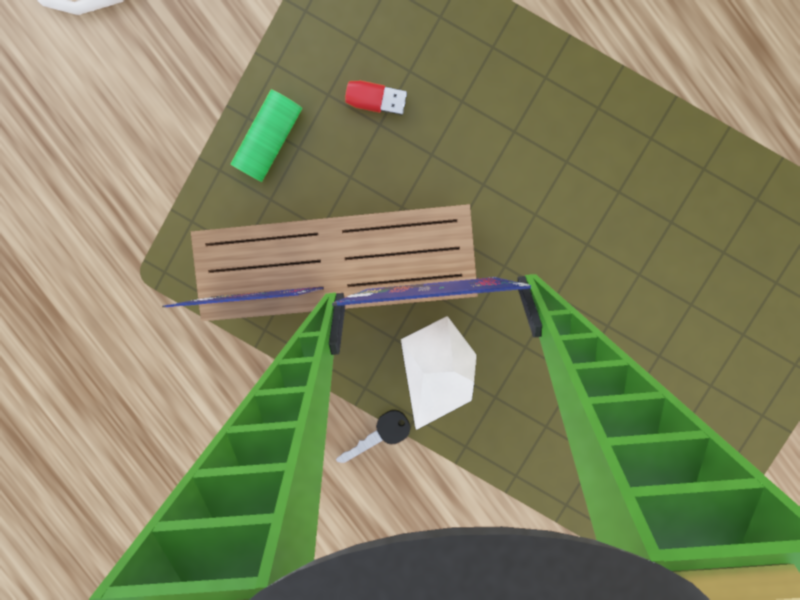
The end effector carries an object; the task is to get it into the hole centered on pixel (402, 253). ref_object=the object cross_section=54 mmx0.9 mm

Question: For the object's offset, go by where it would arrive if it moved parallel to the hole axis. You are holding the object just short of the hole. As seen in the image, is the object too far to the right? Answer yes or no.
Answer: Yes
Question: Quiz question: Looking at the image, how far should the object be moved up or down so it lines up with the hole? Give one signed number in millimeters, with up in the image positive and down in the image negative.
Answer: +13.2 mm
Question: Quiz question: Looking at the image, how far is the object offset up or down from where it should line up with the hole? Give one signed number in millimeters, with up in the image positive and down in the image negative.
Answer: -13.2 mm
